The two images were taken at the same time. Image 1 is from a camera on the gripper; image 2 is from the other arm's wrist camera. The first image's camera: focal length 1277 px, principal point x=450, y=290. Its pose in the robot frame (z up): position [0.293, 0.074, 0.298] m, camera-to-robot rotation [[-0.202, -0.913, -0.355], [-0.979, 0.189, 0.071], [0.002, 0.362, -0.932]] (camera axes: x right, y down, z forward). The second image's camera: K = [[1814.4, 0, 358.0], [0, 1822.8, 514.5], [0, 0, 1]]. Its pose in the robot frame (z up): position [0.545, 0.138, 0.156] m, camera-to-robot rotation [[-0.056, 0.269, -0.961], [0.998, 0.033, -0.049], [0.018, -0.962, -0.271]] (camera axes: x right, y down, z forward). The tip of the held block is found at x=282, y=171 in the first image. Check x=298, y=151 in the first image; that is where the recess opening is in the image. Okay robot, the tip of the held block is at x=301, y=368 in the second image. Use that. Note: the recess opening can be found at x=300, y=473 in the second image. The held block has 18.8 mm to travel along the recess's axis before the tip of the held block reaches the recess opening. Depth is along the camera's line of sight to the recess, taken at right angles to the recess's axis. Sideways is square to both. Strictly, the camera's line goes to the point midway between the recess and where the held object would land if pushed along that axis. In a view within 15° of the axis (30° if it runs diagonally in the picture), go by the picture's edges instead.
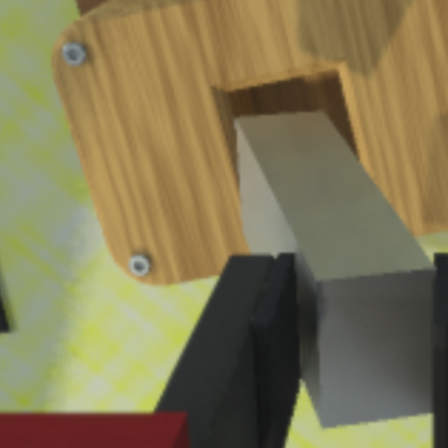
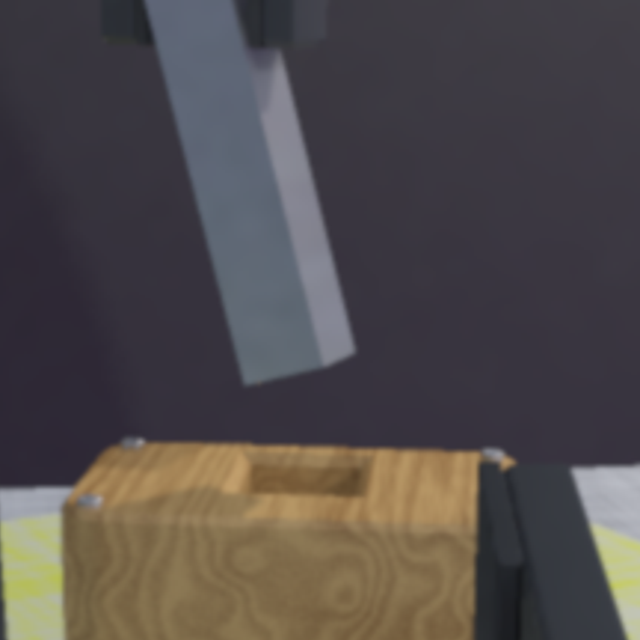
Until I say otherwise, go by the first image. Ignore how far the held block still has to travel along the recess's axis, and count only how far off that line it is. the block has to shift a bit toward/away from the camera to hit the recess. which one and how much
away, 1 mm
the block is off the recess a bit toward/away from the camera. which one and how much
toward, 1 mm
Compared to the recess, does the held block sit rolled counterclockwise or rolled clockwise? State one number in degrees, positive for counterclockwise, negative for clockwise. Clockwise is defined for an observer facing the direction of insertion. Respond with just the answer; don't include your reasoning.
-11.6
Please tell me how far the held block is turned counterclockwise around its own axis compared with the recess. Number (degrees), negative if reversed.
-11.6
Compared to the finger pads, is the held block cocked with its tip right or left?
Left
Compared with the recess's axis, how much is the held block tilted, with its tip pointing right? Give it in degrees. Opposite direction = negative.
-16.2
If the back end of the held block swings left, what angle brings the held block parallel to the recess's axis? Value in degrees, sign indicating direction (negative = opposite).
16.2
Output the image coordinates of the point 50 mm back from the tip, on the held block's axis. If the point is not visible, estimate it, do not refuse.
x=348, y=293
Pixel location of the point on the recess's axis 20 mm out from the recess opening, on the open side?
x=285, y=184
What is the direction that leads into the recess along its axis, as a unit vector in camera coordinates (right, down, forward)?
[0.00, -0.36, 0.93]
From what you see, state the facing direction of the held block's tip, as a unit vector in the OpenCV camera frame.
[-0.29, -0.40, 0.87]
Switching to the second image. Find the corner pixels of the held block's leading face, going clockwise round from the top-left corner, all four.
x=244, y=385, x=280, y=370, x=355, y=352, x=323, y=366
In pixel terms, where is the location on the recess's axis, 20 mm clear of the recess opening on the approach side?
x=301, y=359
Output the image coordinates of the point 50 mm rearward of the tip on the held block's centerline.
x=226, y=75
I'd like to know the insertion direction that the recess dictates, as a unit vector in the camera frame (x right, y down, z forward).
[-0.02, 0.96, 0.27]
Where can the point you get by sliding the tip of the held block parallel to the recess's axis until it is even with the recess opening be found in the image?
x=300, y=475
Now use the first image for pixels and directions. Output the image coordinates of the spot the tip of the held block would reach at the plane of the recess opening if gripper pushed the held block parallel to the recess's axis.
x=295, y=142
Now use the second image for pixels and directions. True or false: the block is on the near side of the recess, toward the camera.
True
